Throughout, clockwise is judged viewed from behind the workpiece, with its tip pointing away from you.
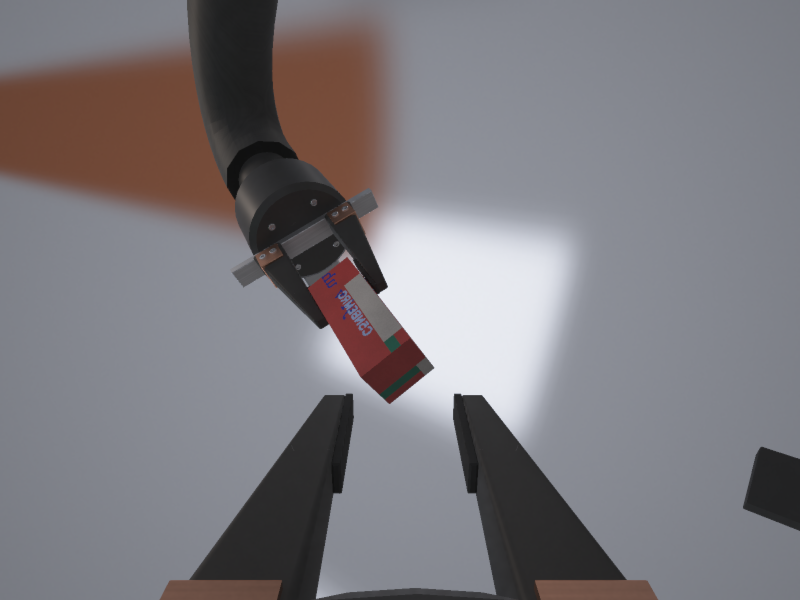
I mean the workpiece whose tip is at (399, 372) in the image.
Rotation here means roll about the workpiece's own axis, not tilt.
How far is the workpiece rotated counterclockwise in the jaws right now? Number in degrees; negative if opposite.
-8.9

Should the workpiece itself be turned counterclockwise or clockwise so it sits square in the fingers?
Counterclockwise
